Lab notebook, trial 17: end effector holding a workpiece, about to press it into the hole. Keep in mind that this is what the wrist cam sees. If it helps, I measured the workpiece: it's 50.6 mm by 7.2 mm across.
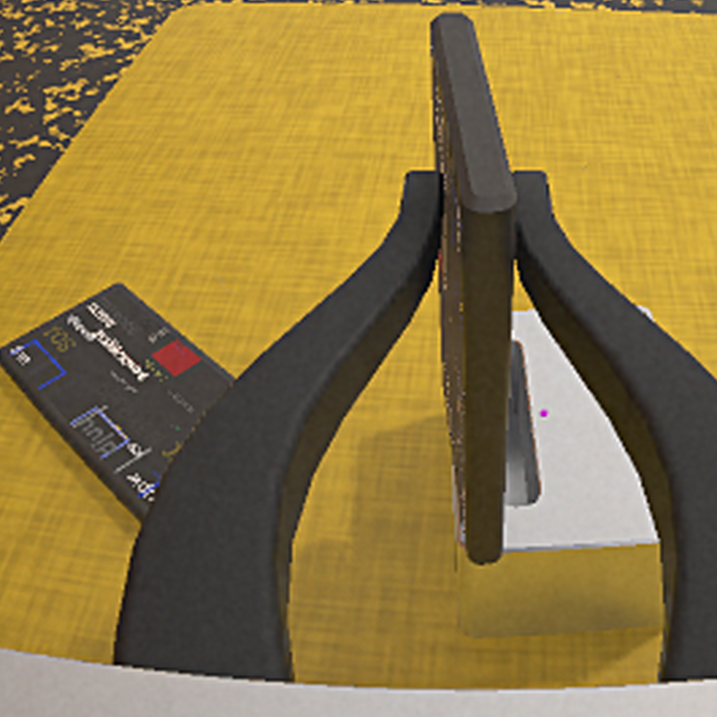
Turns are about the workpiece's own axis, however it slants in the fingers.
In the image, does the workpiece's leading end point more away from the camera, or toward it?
away

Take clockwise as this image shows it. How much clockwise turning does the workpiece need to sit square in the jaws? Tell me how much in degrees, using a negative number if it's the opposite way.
+7.3
